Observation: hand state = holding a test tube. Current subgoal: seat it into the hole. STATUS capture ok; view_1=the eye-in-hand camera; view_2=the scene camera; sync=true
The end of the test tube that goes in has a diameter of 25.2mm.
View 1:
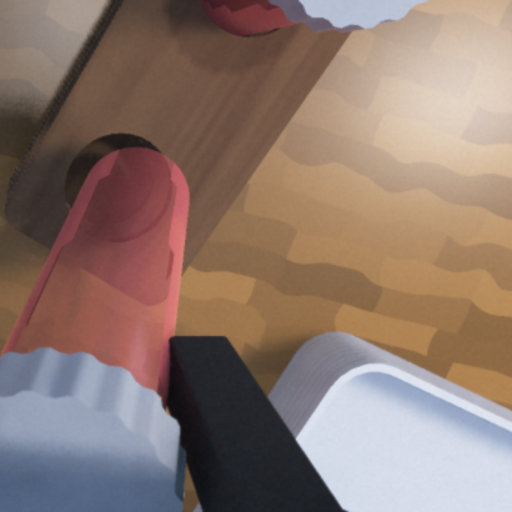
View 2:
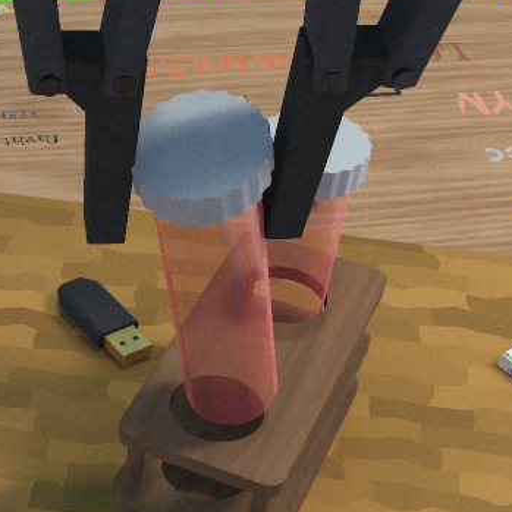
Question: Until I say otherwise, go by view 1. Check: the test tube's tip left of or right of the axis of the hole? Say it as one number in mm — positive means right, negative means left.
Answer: +3
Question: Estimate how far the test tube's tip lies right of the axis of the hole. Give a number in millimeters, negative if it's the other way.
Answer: +3
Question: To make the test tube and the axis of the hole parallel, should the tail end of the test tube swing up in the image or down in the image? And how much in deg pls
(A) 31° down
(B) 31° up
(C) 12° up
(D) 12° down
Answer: C
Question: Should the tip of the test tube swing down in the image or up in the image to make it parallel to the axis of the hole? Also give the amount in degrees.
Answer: Down, 12°
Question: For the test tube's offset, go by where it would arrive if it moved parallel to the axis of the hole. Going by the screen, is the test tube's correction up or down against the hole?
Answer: The correction is up on the screen.
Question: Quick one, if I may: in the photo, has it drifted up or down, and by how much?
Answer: Down, 1 mm
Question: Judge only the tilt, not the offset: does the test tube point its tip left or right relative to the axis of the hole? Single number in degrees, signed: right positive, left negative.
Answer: +14
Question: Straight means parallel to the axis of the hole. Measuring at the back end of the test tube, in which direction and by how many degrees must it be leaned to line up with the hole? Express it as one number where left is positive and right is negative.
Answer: -14°
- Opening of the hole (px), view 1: [118, 189]
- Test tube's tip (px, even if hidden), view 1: [135, 198]
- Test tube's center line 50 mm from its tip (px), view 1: [105, 298]
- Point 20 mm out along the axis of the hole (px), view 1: [129, 201]
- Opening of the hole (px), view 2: [216, 407]
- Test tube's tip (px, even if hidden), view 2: [231, 387]
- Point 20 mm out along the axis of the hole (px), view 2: [225, 355]
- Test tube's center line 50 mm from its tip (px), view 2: [217, 280]
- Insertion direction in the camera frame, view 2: [-0.02, 0.67, 0.74]
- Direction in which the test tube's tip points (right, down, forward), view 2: [0.20, 0.47, 0.86]
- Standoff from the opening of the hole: 9 mm
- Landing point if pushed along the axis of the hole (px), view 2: [227, 409]
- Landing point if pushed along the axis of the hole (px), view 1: [130, 193]
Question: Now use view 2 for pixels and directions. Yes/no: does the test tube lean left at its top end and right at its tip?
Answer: yes
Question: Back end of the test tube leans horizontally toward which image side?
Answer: Left
